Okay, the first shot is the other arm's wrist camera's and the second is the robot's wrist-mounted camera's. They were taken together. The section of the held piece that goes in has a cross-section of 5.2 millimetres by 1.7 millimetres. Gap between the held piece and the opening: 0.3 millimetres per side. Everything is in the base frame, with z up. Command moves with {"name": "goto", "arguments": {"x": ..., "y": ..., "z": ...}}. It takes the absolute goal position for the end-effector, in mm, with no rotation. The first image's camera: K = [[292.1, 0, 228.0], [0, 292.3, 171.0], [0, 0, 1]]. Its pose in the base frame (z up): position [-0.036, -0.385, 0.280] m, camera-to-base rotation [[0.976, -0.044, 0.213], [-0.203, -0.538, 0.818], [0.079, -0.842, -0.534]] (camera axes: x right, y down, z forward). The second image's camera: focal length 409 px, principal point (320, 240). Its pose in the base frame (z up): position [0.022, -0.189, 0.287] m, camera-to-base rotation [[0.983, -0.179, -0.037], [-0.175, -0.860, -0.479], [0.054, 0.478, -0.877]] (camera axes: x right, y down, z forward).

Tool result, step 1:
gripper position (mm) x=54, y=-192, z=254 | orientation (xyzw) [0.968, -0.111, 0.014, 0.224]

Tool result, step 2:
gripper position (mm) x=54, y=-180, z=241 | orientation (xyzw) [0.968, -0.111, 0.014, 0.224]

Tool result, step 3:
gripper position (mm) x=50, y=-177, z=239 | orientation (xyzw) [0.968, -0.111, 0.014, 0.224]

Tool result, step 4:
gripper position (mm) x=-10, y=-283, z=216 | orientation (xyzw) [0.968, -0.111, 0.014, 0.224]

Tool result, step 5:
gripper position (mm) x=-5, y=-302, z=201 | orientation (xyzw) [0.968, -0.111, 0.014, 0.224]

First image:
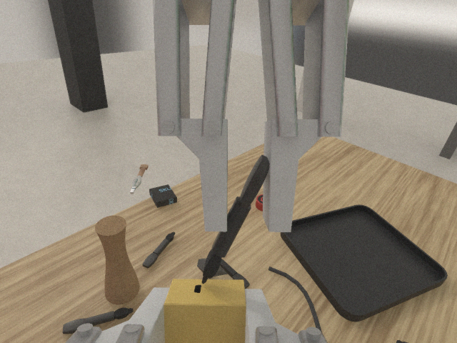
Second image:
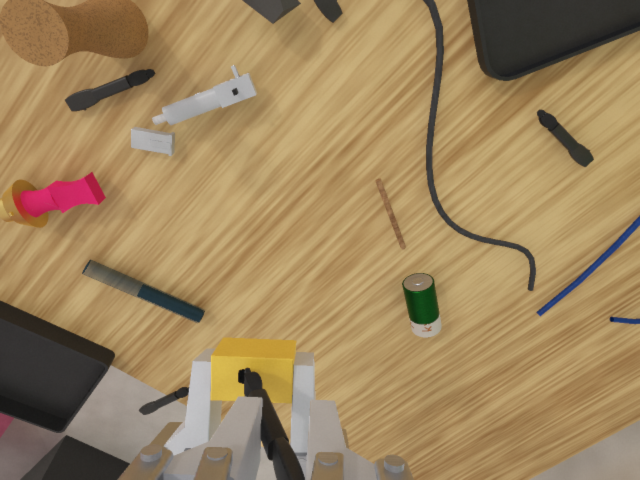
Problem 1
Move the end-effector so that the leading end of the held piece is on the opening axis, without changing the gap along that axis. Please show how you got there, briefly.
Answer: Now at x=-5, y=-302, z=201
Move by x=-3, y=-2, z=1
x: -5 - 3 = -8
y: -302 - 2 = -304
z: 201 + 1 = 202
Final answer: {"name": "goto", "arguments": {"x": -8, "y": -304, "z": 202}}
